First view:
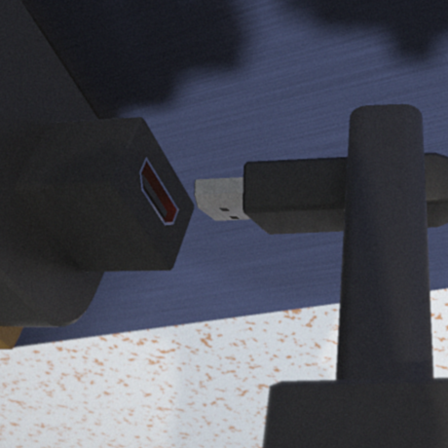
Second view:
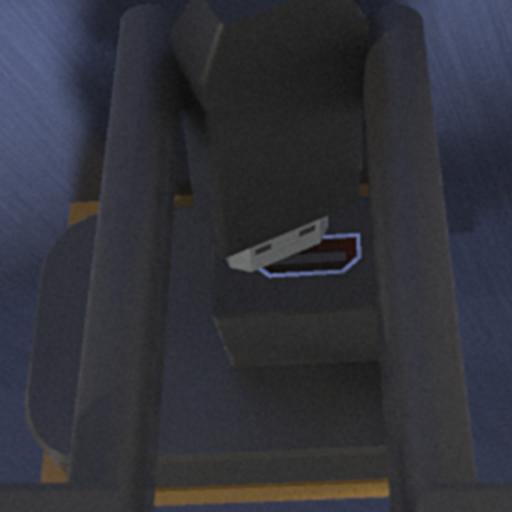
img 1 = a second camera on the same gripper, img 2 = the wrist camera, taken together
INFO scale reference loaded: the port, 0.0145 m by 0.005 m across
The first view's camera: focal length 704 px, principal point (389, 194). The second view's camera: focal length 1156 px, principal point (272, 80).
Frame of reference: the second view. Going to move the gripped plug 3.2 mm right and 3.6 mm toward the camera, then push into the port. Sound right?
Not yet. That move goes the wrong way. Tilt the gripped plug's tail end 6° left and 4° toward the camera, pivoting on its tip. Roll it 26° clockwise, as seen from its tail end. Move the gripped plug 3.2 mm right and 3.6 mm away from the camera. Then push it straight in.
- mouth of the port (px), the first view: (158, 196)
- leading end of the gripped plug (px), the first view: (206, 202)
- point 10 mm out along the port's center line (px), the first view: (207, 194)
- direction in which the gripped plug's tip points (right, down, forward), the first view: [-1.00, 0.05, 0.06]
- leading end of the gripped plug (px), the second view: (278, 244)
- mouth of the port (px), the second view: (305, 255)
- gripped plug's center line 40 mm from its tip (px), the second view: (270, 34)
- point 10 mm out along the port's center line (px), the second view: (298, 222)
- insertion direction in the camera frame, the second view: [0.12, 0.57, 0.81]
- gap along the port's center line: 11.9 mm
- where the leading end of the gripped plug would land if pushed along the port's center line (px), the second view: (288, 284)
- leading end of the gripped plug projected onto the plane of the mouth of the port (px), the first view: (145, 204)
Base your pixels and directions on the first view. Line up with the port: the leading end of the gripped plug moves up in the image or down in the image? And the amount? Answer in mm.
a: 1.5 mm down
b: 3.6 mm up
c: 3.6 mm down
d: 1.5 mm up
d
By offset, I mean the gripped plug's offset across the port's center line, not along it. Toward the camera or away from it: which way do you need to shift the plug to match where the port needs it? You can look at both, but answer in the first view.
Away
